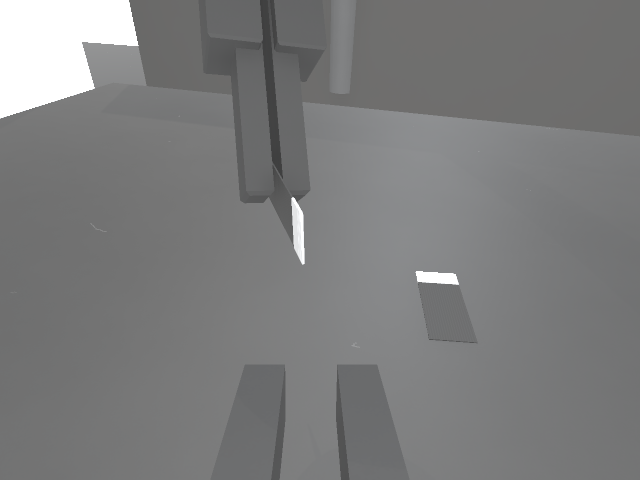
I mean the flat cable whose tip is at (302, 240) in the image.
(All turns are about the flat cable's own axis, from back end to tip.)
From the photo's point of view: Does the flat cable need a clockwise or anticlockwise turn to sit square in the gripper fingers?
clockwise
